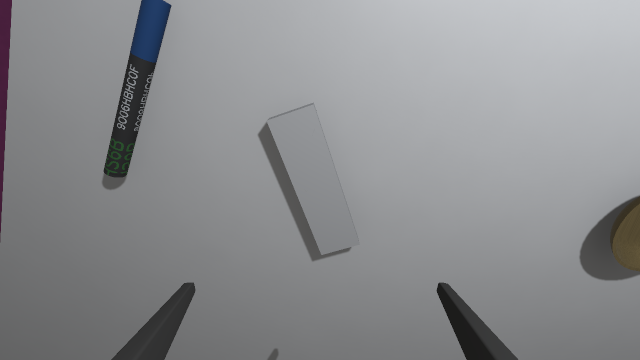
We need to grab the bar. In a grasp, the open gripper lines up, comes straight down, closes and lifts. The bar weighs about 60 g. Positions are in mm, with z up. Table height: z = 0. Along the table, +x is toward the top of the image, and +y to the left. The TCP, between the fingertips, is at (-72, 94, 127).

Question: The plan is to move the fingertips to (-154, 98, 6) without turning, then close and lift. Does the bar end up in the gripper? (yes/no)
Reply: no

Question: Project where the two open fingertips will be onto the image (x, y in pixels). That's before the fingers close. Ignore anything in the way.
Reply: (258, 256) and (367, 256)

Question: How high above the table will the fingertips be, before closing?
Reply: 6 mm
